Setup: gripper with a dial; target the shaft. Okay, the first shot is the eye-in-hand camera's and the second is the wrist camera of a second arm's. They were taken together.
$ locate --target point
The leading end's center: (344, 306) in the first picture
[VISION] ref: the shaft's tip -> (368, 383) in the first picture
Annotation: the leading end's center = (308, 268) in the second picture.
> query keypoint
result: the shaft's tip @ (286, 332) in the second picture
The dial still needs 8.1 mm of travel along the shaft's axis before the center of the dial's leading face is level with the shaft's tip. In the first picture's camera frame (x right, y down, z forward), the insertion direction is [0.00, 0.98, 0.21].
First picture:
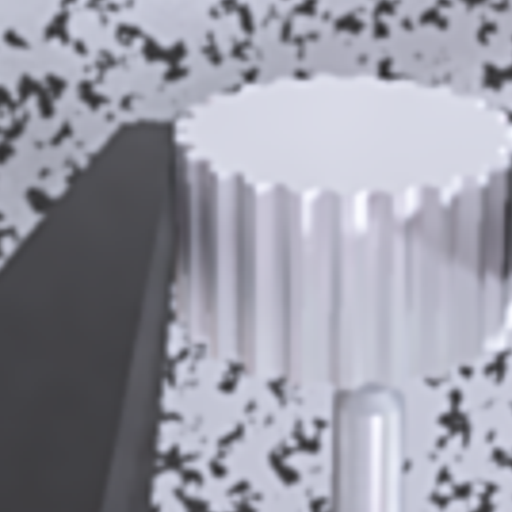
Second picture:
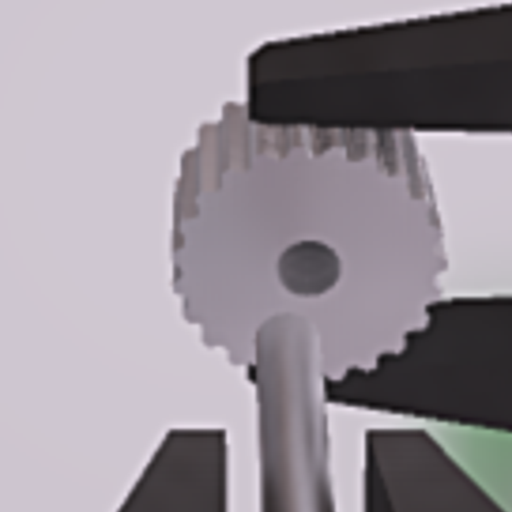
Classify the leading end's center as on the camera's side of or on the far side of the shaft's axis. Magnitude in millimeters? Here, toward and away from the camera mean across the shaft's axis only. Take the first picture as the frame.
camera's side, 3 mm
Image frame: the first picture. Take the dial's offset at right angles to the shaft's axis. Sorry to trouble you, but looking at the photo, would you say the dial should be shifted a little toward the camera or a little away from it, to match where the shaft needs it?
away
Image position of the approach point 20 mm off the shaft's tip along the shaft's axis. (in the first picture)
(372, 158)
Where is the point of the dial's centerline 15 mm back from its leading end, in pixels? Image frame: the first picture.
(346, 132)
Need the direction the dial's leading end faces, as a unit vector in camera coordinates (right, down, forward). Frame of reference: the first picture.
[0.00, 0.98, 0.21]
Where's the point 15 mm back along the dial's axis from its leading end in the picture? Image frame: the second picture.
(302, 196)
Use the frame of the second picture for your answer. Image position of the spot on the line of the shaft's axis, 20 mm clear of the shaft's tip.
(280, 228)
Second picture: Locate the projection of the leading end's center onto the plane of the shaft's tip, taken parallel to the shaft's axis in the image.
(312, 313)
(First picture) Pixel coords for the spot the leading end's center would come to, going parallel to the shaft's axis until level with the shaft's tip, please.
(343, 398)
